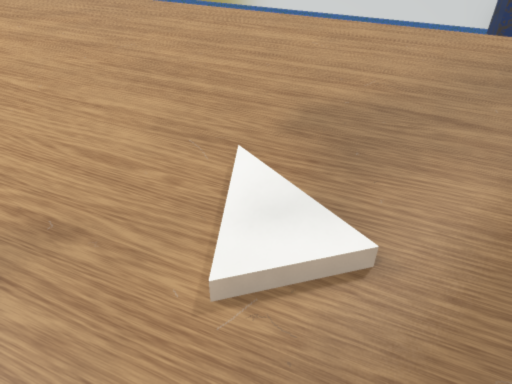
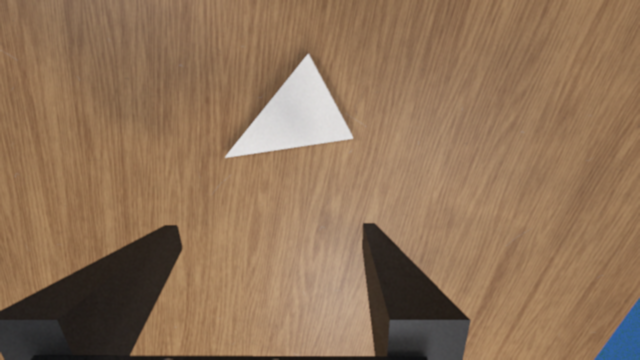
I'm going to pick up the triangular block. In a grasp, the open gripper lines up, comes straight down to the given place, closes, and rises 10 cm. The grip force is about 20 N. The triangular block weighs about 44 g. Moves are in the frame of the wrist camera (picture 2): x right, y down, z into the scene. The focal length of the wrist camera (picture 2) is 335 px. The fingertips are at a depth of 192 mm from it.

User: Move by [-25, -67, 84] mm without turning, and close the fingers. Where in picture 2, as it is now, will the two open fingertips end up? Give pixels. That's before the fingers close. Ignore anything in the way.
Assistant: [191, 138] and [318, 135]

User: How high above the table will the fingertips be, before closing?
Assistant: 15 mm

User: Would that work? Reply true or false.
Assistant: false

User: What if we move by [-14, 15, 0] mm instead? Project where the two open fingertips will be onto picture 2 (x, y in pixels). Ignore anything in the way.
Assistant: [156, 261] and [338, 260]

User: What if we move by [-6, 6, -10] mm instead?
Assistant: [162, 250] and [353, 249]

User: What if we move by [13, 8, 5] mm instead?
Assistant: [205, 248] and [383, 247]

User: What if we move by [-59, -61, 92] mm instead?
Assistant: [156, 146] and [278, 144]

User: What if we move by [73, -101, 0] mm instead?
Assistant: [306, 61] and [490, 57]

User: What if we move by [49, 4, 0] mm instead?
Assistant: [264, 243] and [448, 241]

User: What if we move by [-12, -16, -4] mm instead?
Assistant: [155, 209] and [341, 207]
